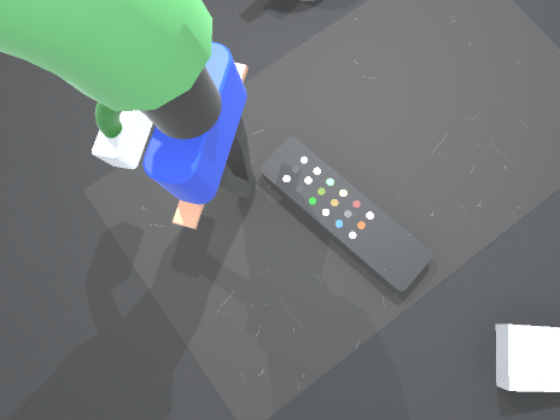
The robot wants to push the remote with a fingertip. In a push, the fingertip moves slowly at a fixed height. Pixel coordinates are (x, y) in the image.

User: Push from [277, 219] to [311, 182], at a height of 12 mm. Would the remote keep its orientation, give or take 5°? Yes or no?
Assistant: No
